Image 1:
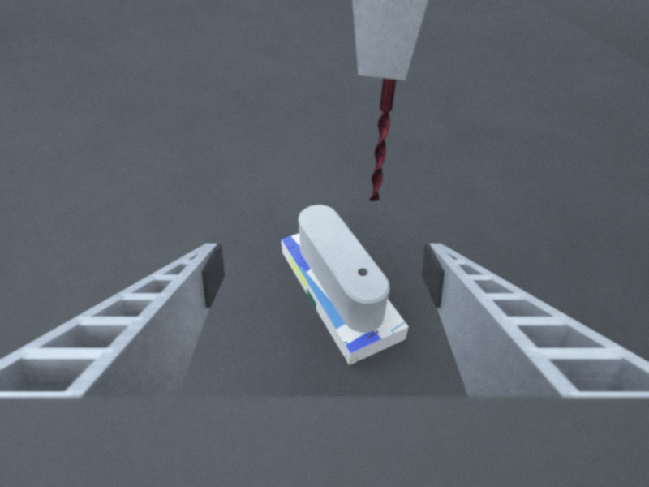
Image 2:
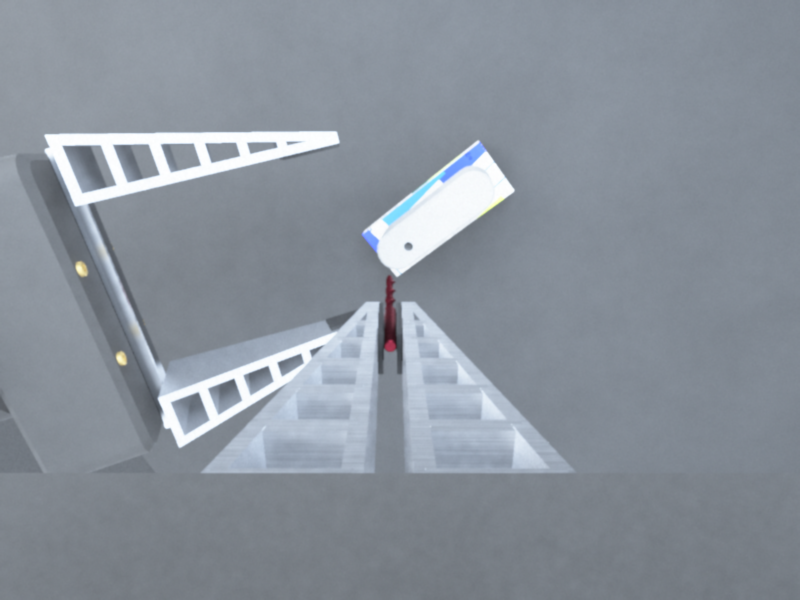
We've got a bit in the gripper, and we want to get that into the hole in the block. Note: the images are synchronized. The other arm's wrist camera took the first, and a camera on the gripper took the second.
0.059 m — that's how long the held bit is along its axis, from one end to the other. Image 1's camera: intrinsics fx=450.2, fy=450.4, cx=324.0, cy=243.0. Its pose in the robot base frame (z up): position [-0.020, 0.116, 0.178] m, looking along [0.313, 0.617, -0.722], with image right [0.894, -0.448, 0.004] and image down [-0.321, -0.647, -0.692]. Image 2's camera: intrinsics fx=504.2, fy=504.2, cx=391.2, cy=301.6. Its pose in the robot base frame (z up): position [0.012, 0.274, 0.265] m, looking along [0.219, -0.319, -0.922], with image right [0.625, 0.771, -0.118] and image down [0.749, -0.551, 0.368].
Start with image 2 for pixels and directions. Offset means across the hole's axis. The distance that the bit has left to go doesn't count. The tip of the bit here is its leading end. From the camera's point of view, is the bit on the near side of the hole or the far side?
The far side.
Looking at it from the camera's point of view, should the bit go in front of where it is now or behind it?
front
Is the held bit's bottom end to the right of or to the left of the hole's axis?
Left
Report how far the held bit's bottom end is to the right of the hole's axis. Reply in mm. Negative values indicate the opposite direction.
-2.7
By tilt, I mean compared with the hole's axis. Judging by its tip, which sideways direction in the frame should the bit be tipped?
Right
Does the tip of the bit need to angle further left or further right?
Further right
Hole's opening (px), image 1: [362, 272]
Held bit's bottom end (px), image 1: [374, 199]
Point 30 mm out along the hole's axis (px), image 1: [368, 220]
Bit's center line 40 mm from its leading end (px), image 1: [388, 85]
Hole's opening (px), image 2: [408, 246]
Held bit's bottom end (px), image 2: [390, 279]
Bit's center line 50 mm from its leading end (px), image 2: [390, 333]
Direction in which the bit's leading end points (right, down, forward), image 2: [0.00, -0.38, 0.93]
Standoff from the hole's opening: 43.0 mm
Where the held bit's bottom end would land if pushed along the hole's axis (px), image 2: [401, 249]
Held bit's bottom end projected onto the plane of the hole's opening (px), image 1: [365, 278]
